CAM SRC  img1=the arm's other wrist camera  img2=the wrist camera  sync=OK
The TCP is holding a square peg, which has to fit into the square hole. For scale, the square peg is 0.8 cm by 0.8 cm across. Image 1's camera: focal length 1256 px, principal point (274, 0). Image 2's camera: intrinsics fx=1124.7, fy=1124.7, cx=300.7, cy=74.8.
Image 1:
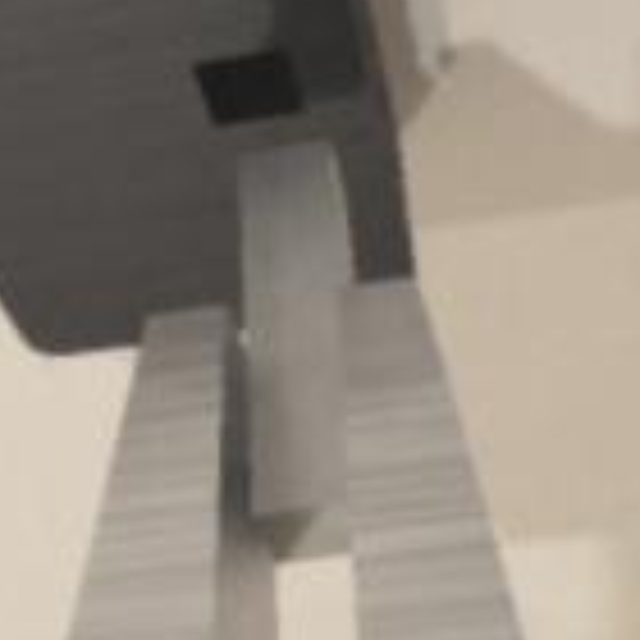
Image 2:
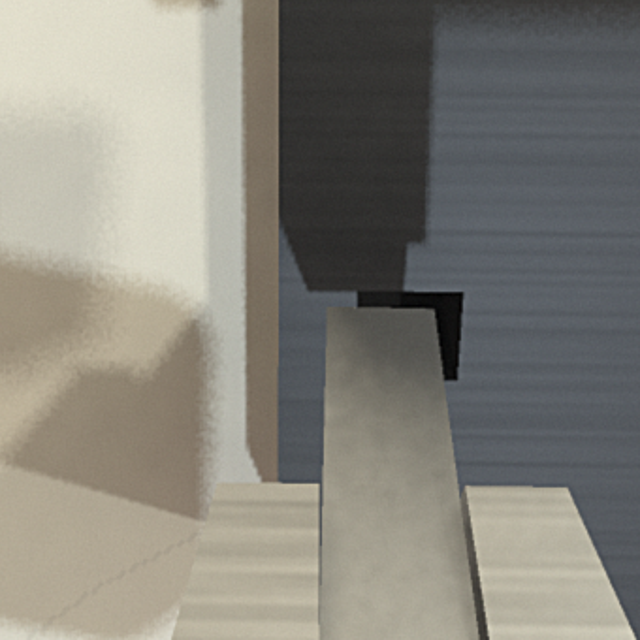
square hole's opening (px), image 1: (249, 88)
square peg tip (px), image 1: (293, 175)
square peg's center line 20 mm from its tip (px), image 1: (308, 375)
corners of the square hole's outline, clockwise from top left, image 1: (190, 64), (286, 47), (305, 112), (214, 127)
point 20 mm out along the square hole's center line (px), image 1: (252, 269)
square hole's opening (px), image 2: (408, 336)
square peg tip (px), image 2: (378, 353)
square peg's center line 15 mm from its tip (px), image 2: (385, 491)
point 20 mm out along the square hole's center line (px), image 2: (431, 508)
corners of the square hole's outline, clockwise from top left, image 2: (356, 290), (464, 291), (457, 381), (354, 380)
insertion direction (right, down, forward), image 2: [0.01, -0.36, 0.93]
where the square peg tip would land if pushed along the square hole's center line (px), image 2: (373, 297)
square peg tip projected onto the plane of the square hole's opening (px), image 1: (289, 110)
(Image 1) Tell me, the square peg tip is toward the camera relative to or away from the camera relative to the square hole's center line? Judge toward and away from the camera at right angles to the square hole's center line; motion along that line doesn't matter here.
away
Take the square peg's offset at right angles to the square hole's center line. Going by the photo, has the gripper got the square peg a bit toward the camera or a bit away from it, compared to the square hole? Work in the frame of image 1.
A bit away from the camera, 3 mm.
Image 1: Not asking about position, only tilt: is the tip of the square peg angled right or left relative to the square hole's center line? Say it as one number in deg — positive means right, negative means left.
-1
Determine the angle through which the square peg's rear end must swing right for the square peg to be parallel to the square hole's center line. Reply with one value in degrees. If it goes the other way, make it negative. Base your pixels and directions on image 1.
-1
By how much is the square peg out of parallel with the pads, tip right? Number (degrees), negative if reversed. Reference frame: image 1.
-1
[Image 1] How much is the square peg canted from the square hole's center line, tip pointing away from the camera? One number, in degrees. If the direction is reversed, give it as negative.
0
